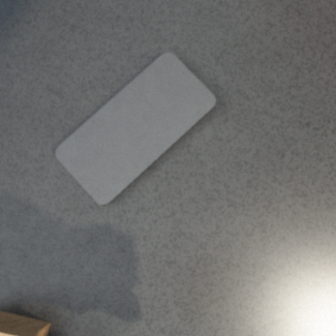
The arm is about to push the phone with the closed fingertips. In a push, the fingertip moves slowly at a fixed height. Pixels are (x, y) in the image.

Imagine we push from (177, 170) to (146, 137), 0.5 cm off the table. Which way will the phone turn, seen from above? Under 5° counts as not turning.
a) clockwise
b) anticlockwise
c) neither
c
